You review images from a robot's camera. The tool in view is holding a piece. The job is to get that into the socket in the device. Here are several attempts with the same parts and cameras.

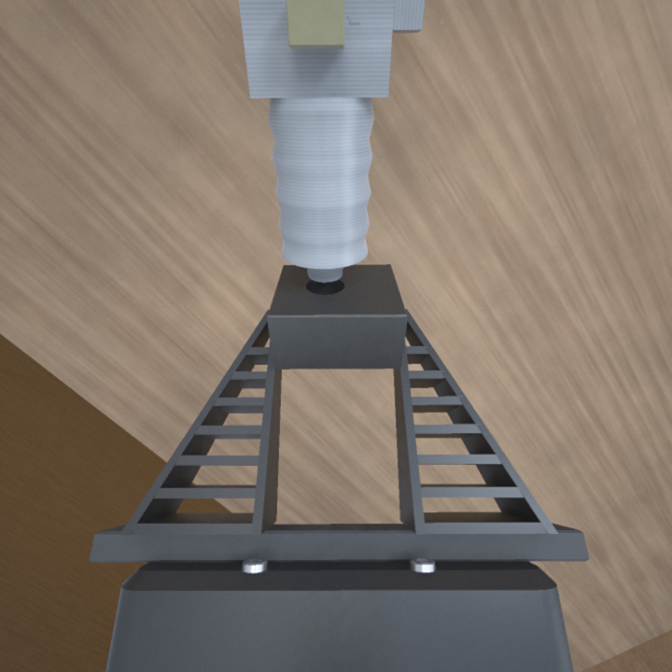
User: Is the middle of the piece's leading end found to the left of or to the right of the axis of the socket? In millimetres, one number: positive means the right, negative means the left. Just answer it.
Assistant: 0.1
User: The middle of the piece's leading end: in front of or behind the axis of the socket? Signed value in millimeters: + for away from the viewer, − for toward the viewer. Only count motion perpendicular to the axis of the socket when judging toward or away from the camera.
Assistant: -0.1
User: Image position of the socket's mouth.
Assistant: (325, 285)
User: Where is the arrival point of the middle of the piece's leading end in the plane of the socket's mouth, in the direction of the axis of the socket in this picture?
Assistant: (325, 285)

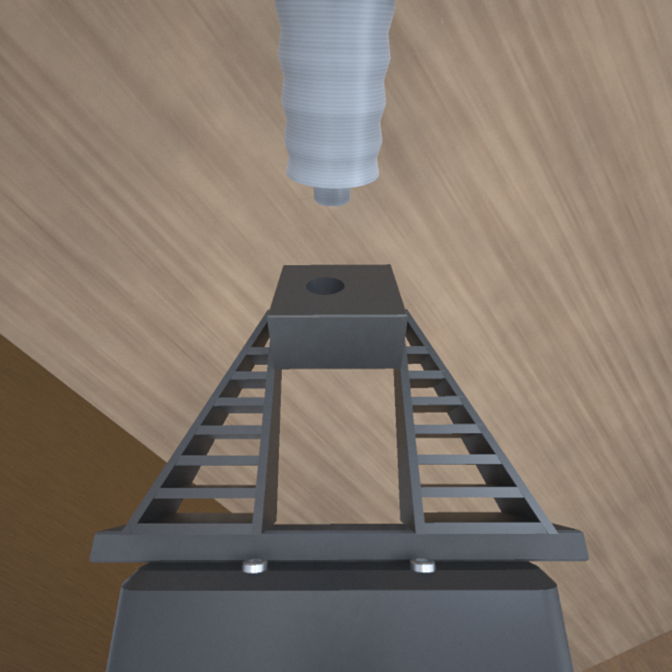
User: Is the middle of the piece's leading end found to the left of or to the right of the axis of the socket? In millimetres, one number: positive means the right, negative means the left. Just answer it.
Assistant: 2.2
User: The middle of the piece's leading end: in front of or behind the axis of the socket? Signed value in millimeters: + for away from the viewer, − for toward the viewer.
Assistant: 5.5
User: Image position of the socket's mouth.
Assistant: (325, 285)
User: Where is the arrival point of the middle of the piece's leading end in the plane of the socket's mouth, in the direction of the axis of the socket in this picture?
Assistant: (333, 276)

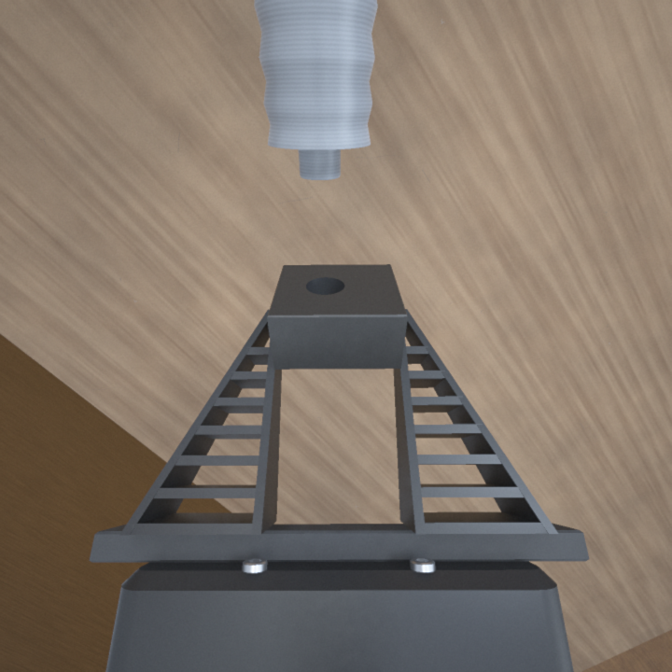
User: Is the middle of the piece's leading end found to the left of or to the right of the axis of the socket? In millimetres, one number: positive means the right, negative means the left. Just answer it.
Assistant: -0.5
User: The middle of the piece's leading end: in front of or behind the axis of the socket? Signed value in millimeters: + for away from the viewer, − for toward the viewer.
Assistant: -0.2
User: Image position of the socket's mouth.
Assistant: (325, 285)
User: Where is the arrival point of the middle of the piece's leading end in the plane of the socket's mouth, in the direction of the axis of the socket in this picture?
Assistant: (323, 286)

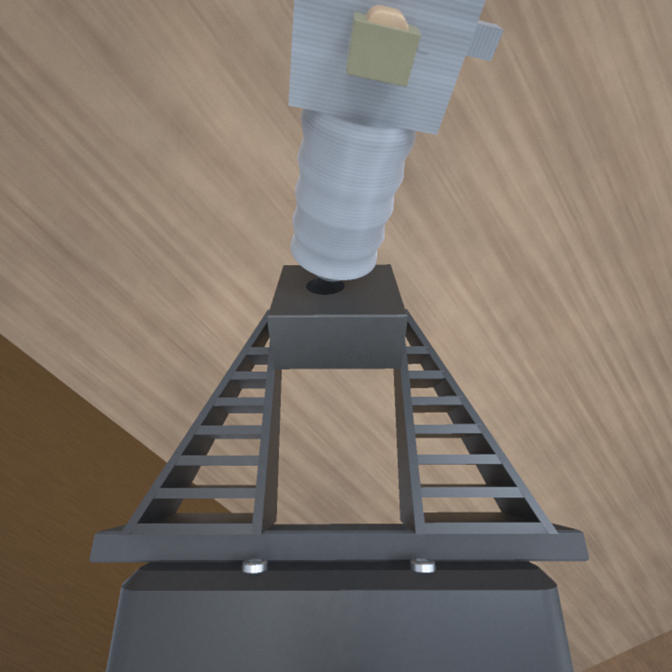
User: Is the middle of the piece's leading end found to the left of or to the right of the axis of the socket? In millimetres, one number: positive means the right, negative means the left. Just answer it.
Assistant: 1.4
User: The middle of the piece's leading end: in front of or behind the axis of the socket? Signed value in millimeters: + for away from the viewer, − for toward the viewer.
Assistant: 0.6
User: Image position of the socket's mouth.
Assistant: (325, 285)
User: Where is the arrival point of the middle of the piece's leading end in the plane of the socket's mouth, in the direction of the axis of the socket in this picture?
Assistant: (330, 284)

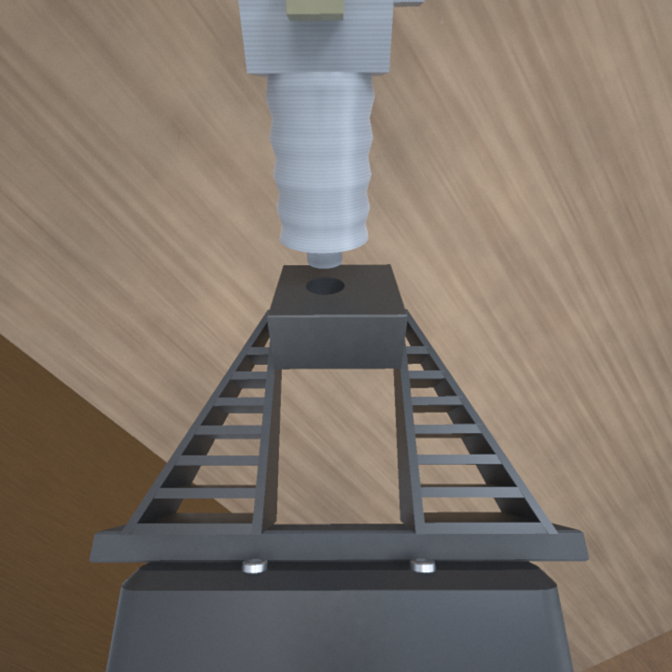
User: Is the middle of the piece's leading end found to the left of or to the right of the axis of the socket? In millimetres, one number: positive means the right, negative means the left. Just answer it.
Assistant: 0.0
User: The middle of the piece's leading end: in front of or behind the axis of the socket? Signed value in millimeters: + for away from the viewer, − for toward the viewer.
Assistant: 0.0
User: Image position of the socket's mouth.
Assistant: (325, 285)
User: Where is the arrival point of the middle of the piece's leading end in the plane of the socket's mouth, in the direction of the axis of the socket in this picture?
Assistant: (325, 285)

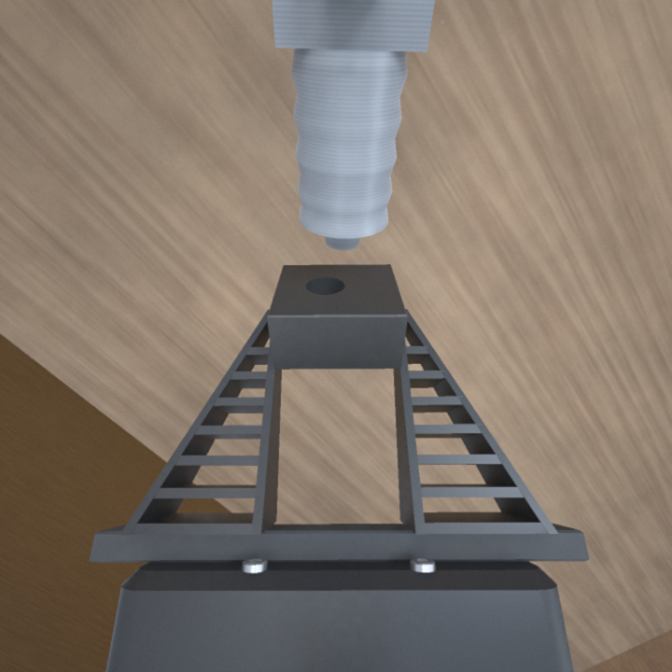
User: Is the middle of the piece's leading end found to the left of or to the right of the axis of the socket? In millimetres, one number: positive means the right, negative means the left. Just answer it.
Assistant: 4.6
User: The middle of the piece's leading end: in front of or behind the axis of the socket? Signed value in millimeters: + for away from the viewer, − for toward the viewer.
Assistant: 2.3
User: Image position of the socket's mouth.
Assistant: (325, 285)
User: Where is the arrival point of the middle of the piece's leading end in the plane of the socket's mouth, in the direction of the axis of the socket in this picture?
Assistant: (342, 281)

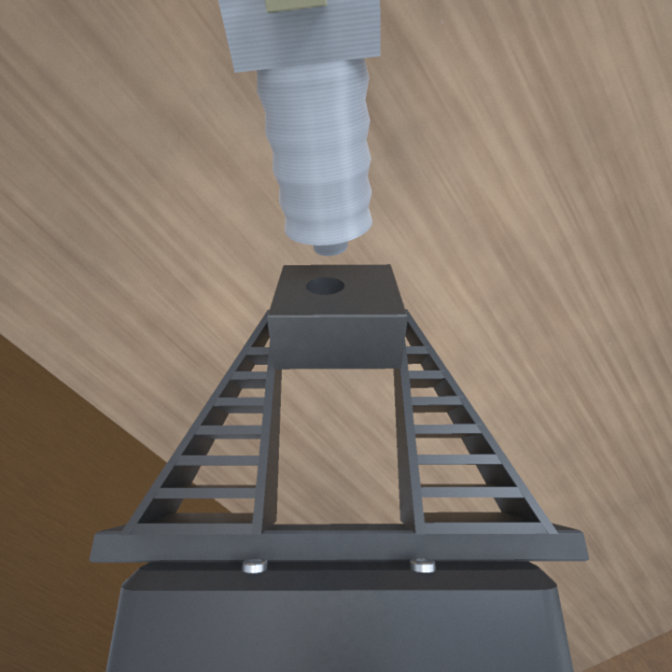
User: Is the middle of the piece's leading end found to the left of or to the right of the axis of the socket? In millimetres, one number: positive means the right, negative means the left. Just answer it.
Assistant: 1.7
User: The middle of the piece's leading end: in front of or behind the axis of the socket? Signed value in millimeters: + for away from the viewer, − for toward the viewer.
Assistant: 3.1
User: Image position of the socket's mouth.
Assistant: (325, 285)
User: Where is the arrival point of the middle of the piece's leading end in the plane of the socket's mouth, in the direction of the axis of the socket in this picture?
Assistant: (331, 280)

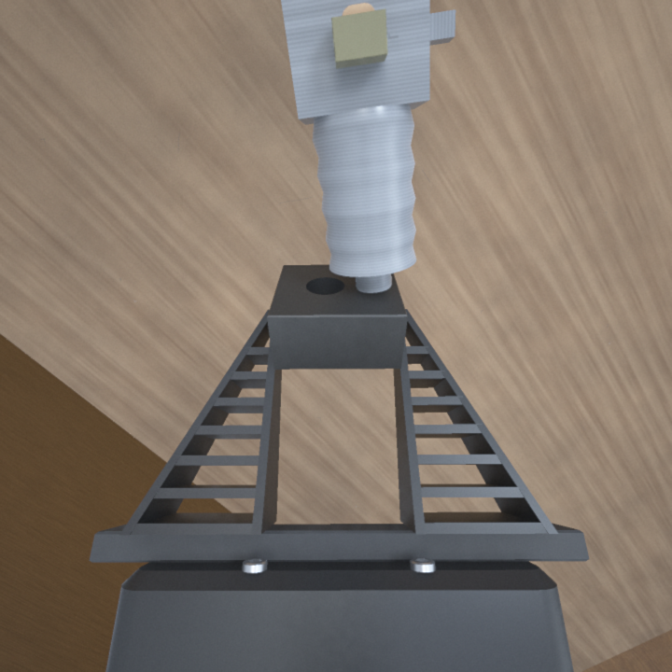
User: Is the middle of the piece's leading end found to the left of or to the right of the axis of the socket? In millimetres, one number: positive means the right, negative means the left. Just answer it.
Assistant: 12.8
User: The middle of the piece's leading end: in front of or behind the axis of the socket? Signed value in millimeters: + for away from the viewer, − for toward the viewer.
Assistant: -2.0
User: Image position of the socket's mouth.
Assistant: (325, 285)
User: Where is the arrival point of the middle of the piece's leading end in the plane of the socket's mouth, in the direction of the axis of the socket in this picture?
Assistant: (373, 289)
